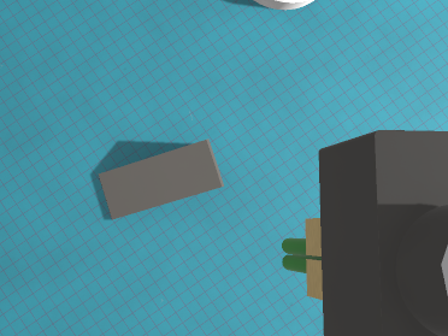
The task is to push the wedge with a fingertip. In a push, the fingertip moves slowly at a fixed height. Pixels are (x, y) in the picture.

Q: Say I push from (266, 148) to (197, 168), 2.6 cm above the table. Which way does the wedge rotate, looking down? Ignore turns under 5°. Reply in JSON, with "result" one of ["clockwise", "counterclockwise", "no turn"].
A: {"result": "no turn"}
